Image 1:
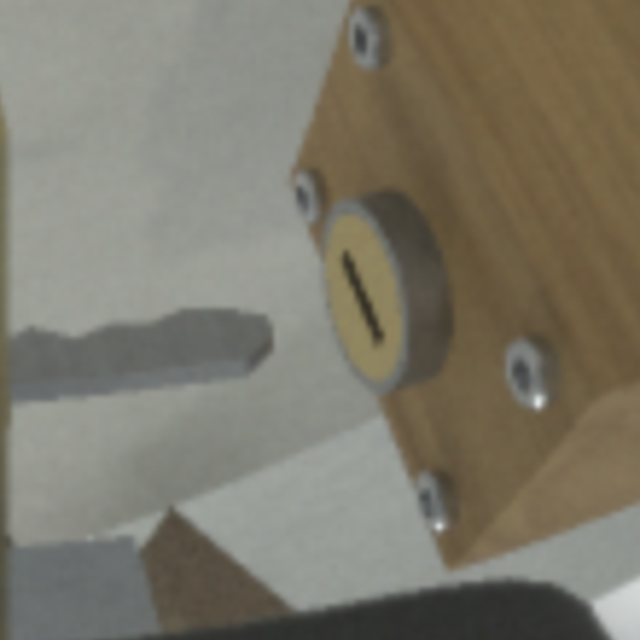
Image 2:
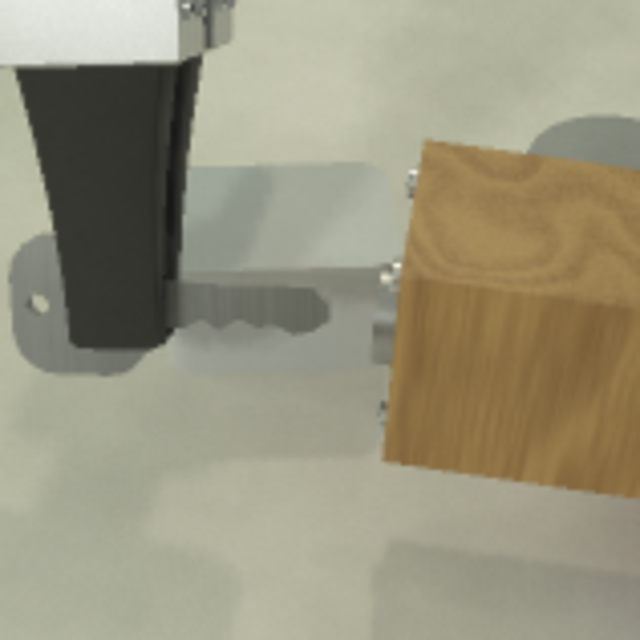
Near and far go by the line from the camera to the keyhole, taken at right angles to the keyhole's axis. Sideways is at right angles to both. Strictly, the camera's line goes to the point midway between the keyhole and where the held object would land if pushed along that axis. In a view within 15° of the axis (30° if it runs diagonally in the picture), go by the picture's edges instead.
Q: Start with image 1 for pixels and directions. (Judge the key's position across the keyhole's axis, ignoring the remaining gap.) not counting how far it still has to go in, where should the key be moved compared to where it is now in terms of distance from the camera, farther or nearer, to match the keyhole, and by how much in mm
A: nearer, 1 mm
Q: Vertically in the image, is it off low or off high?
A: Low
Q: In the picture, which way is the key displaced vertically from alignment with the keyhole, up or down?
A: Down
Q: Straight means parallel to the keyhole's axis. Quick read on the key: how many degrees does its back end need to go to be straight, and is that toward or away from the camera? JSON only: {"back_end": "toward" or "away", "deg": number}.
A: {"back_end": "toward", "deg": 4}
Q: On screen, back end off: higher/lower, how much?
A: Higher, 5°
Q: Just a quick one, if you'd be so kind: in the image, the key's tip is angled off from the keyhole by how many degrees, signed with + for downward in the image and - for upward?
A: +5°
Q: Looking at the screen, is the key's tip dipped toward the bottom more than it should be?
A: Yes
